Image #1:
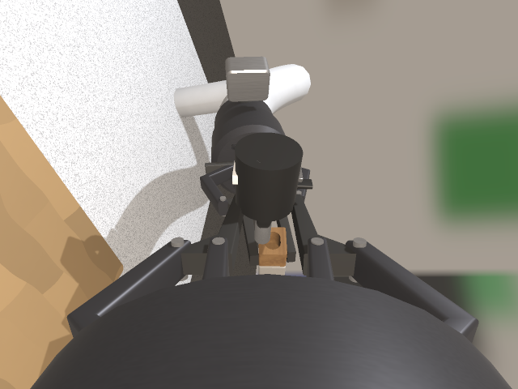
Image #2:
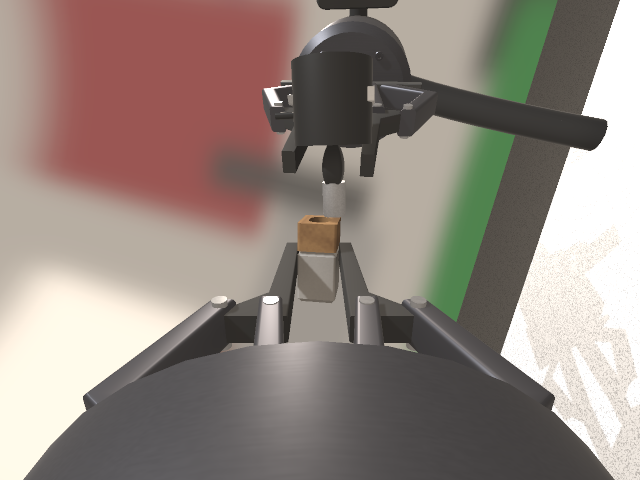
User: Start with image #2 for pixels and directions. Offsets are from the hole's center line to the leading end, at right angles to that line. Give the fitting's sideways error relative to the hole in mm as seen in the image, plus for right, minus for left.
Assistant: +6 mm
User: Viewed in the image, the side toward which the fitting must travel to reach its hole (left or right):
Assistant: Left
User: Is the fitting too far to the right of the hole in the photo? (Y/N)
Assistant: Y
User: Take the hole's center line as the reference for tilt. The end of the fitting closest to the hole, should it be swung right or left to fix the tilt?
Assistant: It should be swung left.
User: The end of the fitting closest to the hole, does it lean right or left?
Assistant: It leans right.
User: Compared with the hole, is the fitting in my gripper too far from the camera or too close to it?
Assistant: It's too close to the camera.
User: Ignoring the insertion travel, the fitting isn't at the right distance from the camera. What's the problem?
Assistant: It's too close to the camera.
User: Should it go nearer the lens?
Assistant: No
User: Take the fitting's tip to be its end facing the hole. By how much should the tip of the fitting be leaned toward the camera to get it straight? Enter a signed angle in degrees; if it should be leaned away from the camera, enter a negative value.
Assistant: 2°
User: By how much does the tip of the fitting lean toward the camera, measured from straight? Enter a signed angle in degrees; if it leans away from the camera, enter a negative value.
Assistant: -2°
